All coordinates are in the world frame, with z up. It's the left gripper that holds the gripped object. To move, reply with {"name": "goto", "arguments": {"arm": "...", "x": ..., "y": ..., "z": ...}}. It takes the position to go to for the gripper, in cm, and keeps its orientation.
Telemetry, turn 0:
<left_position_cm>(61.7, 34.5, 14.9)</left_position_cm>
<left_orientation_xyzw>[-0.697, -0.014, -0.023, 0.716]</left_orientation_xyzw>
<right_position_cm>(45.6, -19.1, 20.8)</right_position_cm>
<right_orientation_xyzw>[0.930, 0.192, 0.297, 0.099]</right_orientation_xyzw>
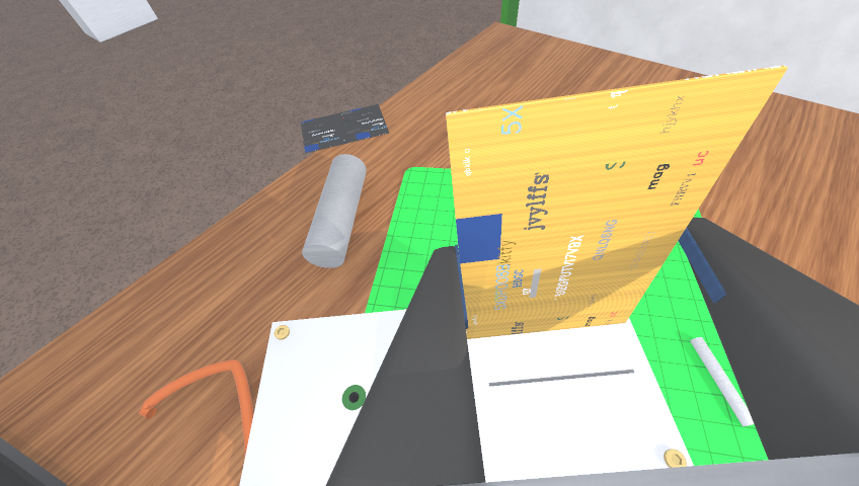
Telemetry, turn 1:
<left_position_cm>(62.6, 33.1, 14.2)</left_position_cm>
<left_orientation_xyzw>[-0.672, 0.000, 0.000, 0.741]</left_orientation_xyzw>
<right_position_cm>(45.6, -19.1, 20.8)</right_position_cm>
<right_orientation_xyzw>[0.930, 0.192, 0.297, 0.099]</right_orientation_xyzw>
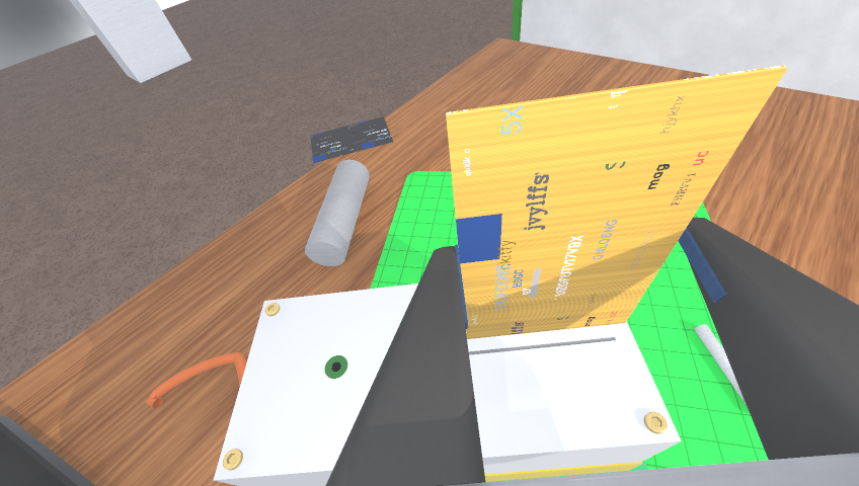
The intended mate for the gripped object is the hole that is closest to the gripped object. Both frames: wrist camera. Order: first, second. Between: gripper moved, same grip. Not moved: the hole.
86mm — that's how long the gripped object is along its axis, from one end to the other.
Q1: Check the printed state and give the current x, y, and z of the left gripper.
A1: (62.6, 33.1, 14.2)

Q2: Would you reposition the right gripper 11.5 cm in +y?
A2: {"name": "goto", "arguments": {"arm": "right", "x": 45.6, "y": -7.6, "z": 20.8}}

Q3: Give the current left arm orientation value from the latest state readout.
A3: [-0.672, 0.000, 0.000, 0.741]

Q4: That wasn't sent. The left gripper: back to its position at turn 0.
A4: {"name": "goto", "arguments": {"arm": "left", "x": 61.7, "y": 34.5, "z": 14.9}}
